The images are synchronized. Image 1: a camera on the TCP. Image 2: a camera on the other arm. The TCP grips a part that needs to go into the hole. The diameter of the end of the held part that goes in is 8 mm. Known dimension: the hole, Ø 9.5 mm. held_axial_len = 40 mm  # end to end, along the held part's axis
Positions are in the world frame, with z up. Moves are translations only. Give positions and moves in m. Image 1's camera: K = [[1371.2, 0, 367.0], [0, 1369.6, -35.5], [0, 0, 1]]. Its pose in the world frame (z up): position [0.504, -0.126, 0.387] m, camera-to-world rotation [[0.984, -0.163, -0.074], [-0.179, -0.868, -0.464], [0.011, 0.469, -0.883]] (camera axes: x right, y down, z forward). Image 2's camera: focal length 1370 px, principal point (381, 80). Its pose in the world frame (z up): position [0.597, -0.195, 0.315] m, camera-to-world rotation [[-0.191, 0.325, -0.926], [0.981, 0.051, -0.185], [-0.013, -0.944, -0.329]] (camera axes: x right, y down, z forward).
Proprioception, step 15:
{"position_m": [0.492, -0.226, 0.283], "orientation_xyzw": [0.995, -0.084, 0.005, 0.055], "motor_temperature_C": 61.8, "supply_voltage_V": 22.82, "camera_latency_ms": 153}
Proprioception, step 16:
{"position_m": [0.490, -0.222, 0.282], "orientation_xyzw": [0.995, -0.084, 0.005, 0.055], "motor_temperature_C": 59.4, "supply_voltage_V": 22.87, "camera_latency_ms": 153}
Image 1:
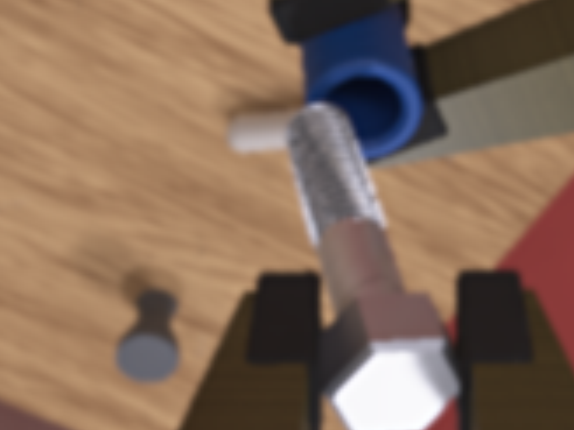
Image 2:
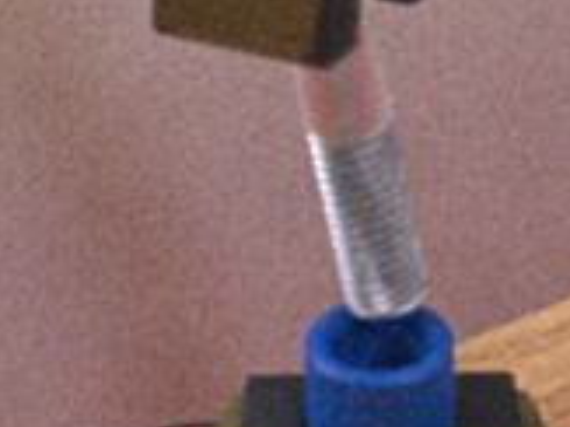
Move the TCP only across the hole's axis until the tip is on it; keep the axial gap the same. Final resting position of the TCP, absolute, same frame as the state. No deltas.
[0.496, -0.222, 0.282]
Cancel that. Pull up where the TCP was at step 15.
[0.492, -0.226, 0.283]
